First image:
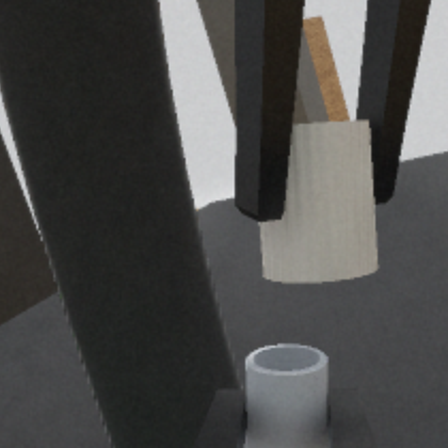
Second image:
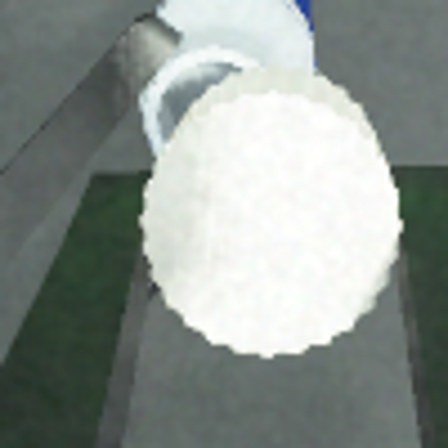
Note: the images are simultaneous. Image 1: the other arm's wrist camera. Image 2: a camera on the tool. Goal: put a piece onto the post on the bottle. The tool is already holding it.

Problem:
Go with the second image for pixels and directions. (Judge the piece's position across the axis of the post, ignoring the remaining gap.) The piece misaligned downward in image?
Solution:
Yes
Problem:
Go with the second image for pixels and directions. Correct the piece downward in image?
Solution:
No
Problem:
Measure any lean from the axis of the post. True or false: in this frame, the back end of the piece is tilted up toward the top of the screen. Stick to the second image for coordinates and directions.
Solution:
True
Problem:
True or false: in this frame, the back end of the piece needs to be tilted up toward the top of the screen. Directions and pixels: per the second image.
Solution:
False
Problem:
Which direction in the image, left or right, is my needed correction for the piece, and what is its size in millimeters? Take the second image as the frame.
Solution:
Left, 7.0 mm
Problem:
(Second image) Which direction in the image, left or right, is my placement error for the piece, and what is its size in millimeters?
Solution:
Right, 7.0 mm
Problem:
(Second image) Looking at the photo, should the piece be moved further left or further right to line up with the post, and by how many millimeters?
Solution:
Further left, 7.0 mm
